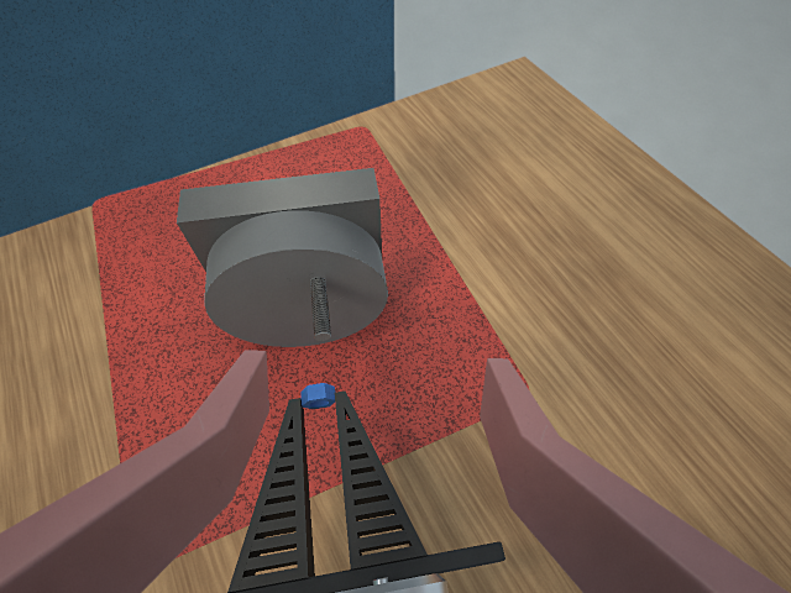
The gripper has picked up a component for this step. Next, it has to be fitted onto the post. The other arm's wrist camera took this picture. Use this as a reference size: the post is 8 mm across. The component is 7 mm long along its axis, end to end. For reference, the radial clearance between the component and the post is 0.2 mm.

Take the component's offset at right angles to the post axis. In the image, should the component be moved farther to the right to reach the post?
Yes
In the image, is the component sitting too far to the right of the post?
No
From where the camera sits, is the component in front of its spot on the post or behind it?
behind
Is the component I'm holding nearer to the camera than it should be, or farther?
It's farther than it should be.
